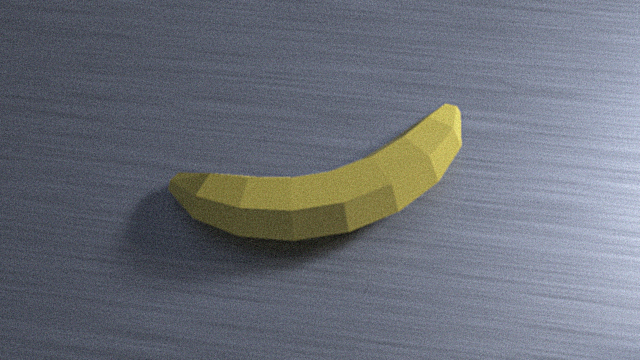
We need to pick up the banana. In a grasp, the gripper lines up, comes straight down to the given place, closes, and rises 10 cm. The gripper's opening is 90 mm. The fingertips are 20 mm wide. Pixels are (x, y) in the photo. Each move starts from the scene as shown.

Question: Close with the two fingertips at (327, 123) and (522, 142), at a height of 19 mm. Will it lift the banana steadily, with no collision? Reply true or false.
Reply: false

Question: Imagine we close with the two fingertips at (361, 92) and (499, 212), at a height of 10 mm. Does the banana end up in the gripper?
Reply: Yes.
